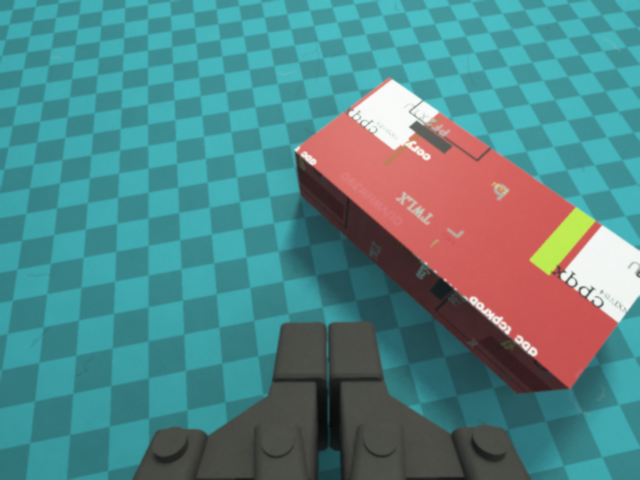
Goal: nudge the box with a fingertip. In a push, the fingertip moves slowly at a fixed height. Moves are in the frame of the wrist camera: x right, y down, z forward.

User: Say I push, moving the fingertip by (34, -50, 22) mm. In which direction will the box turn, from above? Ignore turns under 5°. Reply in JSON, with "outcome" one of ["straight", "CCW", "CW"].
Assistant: {"outcome": "CW"}

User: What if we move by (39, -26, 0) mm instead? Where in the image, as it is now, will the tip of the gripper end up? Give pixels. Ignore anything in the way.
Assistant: (505, 241)
